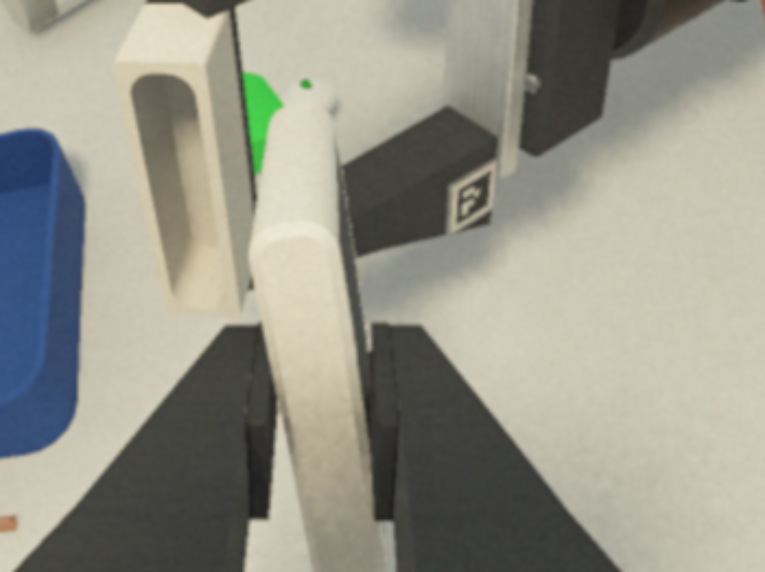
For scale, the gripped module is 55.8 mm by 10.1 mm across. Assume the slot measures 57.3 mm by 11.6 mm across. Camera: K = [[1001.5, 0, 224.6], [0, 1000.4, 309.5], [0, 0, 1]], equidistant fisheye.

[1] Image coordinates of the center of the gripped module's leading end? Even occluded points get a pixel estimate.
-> (325, 263)
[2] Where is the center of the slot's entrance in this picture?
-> (182, 202)
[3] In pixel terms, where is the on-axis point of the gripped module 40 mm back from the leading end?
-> (325, 397)
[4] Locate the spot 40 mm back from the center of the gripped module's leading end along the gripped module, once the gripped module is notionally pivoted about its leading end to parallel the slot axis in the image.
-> (284, 465)
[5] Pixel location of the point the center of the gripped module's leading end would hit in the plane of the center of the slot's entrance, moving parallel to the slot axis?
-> (337, 200)
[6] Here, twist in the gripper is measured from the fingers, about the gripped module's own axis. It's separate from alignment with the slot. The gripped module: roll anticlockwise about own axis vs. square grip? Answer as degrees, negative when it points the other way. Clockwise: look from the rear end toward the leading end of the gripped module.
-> +9
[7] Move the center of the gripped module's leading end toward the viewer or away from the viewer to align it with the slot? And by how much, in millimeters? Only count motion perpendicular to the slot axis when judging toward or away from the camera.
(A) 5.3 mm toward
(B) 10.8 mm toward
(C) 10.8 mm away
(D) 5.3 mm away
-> C
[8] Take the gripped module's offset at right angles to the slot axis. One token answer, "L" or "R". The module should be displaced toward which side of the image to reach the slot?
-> L
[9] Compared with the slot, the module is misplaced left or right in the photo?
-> Right
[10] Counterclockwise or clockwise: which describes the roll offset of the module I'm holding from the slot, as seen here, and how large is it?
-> Counterclockwise, 8°.
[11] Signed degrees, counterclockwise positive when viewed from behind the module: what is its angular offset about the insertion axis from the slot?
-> +8
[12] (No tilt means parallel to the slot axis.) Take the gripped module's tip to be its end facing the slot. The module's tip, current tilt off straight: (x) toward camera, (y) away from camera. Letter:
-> y
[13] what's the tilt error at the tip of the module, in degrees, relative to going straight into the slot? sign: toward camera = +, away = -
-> -21°
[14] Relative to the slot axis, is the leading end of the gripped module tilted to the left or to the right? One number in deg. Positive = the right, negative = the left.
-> -3
